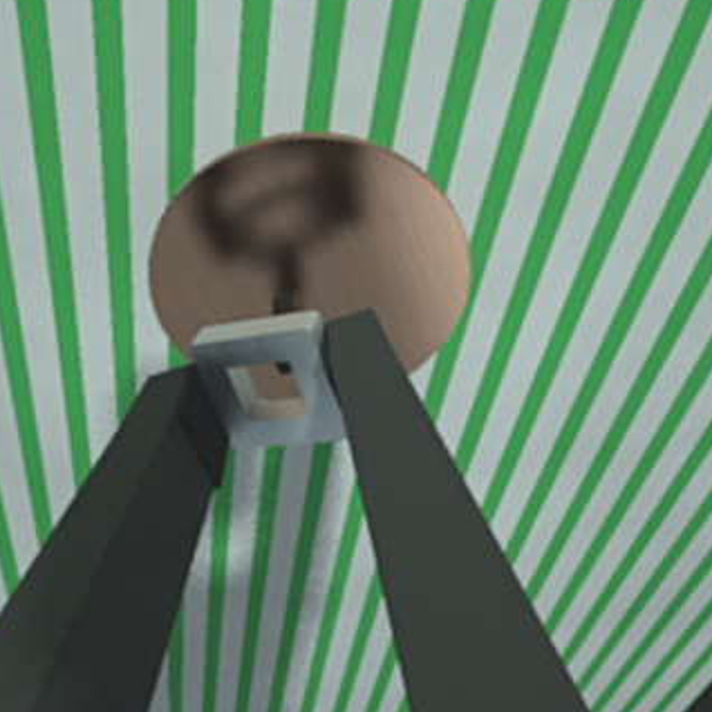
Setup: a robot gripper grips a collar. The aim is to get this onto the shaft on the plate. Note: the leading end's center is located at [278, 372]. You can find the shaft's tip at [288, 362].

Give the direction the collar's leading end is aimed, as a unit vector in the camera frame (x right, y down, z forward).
[0.25, -0.46, 0.85]
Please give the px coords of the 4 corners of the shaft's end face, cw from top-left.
[269, 356], [294, 348], [306, 367], [281, 375]
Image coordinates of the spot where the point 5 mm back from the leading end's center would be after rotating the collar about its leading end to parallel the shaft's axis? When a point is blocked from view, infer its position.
[277, 389]
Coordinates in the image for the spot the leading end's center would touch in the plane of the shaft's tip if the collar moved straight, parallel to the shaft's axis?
[279, 343]
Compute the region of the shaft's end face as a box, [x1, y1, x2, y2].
[269, 348, 306, 375]
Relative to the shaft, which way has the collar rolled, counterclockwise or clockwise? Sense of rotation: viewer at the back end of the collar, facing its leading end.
Clockwise
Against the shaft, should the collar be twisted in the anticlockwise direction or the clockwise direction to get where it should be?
anticlockwise
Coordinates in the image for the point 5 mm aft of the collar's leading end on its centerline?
[271, 387]
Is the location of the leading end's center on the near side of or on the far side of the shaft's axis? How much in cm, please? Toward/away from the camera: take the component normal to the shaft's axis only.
0.6 cm to the near side
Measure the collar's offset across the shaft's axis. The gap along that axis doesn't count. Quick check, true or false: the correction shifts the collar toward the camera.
False
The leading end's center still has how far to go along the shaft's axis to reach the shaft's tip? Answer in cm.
1.0 cm
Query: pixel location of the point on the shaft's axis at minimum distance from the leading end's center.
[287, 392]
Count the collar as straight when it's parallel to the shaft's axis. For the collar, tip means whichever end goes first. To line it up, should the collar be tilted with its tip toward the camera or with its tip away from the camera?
Tilt it 4° with its tip toward the camera.
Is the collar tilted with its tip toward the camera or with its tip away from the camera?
It's tilted 4° with its tip away from the camera.
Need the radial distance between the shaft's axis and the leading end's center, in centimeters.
0.6
